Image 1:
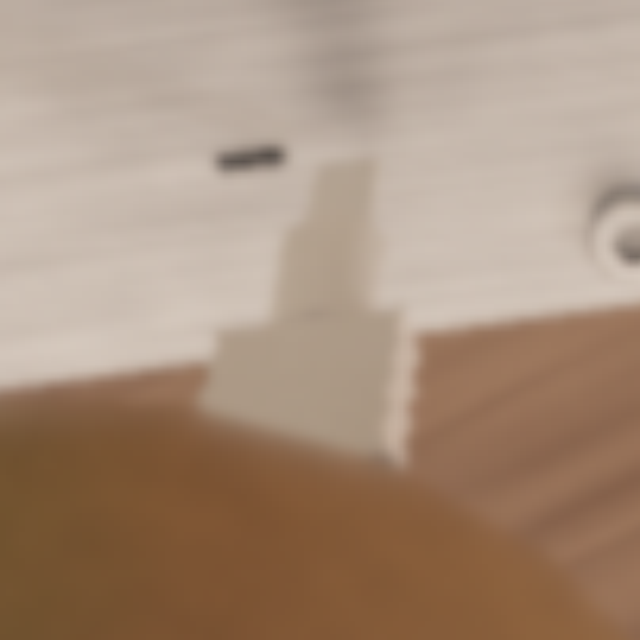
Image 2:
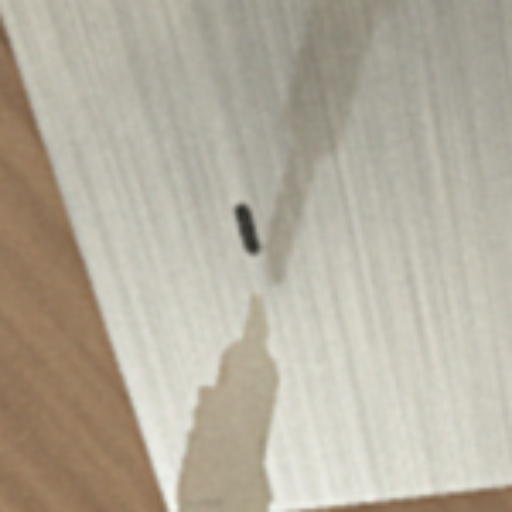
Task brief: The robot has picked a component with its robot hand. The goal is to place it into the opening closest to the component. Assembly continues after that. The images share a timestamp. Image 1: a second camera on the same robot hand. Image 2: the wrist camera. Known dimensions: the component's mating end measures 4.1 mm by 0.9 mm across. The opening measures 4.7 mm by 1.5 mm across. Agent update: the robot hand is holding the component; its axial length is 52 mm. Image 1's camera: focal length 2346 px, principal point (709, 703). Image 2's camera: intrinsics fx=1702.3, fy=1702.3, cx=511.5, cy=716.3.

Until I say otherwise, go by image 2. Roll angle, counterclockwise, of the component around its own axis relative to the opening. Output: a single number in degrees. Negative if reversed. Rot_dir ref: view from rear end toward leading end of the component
-1
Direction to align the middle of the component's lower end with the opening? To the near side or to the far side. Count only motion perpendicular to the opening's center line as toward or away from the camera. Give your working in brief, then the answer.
Image 2: leading end at (260, 313), opening at (247, 229)
Image 1: leading end at (348, 167), opening at (250, 159)
Let g be the gap along the axis, d the offset away from image 2's camera, and s the offset to the right in image 2
s ≈ 2.4 mm
In image 2 it looks 6.3 mm out along the axis: 0.48 g + 0.88 d - 0.01 s = 6.3
In image 1 it looks -1.2 mm out along the axis: 0.52 g - 0.06 d - 0.85 s = -1.2
Solving: g = 2.3 mm, d = 5.9 mm
Final answer: near side
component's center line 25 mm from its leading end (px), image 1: (305, 408)
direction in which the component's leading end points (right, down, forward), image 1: [-0.02, -0.68, 0.73]
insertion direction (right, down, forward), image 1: [-0.02, -0.68, 0.73]
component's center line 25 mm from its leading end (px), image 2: (228, 491)
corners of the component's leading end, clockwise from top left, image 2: (250, 292), (260, 291), (271, 333), (260, 334)
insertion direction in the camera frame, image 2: [-0.01, -0.69, 0.72]
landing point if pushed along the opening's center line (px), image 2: (263, 299)
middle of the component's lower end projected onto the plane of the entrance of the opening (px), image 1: (351, 147)
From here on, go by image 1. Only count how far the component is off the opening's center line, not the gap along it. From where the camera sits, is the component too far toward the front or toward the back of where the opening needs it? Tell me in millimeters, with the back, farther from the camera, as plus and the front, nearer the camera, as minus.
-2.5 mm
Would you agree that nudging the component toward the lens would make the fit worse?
Yes
